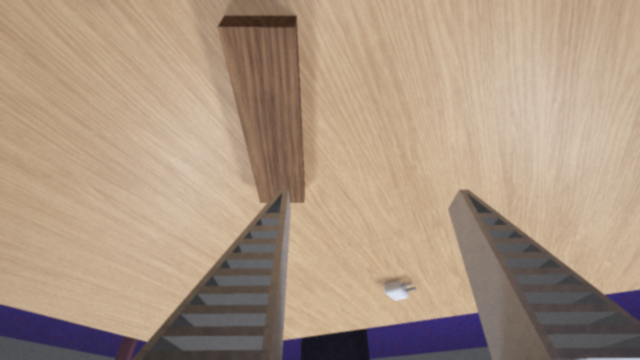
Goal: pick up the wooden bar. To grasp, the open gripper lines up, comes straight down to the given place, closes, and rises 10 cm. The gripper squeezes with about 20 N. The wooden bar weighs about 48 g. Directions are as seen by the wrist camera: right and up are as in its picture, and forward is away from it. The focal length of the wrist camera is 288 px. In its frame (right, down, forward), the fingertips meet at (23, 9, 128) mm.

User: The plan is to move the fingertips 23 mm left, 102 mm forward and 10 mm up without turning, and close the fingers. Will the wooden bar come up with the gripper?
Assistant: No

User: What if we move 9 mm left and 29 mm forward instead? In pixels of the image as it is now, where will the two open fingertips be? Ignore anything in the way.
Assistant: (279, 196) and (412, 196)

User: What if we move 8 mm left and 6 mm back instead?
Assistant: (270, 200) and (441, 200)
